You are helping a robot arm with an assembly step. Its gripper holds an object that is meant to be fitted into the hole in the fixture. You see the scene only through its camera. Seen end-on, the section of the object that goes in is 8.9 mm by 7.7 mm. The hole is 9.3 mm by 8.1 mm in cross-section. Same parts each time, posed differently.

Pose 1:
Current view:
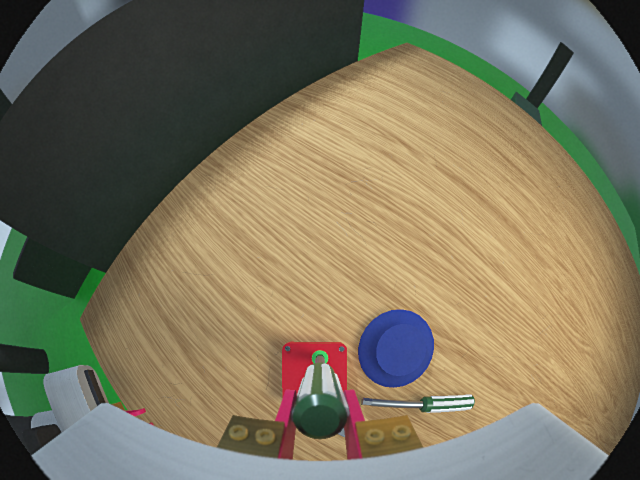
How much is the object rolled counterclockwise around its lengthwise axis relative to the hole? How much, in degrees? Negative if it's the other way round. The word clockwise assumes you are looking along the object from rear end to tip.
0
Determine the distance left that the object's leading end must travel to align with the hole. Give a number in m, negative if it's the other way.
0.0000
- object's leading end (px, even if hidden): (320, 359)
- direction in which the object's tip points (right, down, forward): [0.00, 0.36, 0.93]

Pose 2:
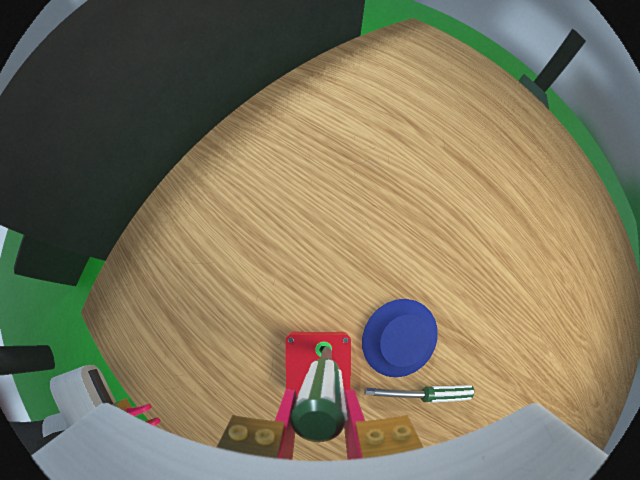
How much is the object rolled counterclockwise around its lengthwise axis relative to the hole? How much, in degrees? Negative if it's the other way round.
0
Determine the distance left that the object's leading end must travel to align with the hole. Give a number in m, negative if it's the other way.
+0.0031
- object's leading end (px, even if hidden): (327, 350)
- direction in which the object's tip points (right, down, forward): [0.05, 0.29, 0.96]

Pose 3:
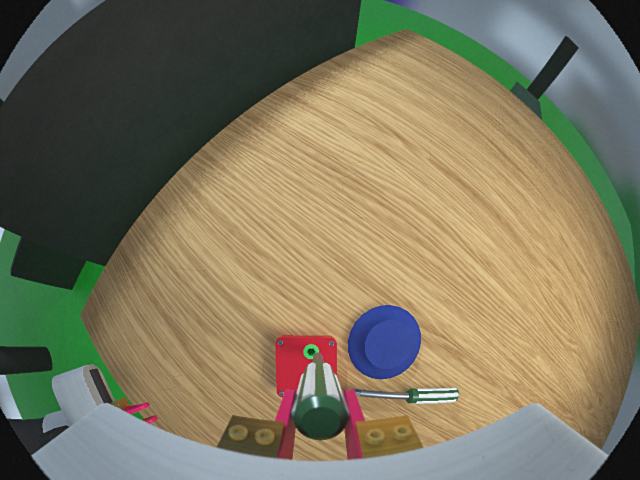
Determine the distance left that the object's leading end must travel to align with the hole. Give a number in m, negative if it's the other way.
+0.0067
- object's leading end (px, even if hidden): (318, 356)
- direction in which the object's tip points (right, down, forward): [-0.02, 0.34, 0.94]

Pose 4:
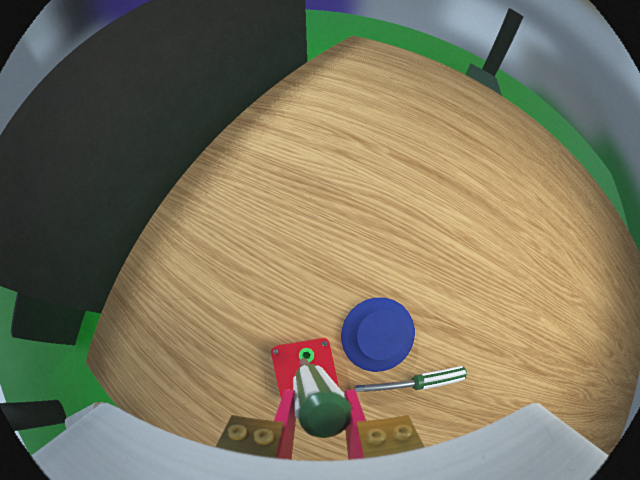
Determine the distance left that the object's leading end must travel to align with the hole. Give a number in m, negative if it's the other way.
-0.0013
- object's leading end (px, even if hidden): (303, 362)
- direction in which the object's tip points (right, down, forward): [-0.12, 0.38, 0.92]

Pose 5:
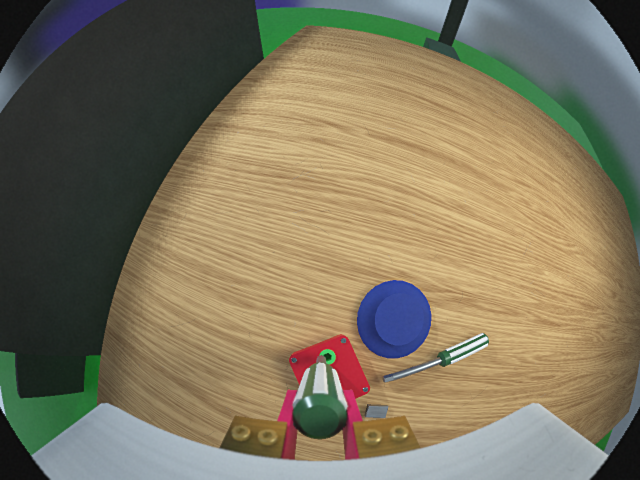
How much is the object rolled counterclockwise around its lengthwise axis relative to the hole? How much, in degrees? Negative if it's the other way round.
-2
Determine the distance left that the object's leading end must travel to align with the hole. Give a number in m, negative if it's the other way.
-0.0061
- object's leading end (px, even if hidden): (321, 358)
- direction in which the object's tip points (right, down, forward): [0.01, 0.36, 0.93]

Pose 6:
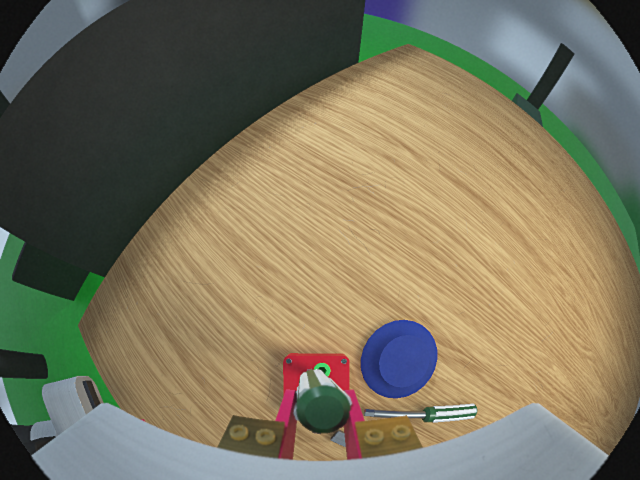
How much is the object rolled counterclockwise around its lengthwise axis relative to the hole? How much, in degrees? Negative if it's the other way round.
+9
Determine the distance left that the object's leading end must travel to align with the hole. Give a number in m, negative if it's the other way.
-0.0109
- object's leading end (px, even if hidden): (310, 372)
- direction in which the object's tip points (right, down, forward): [-0.07, 0.47, 0.88]
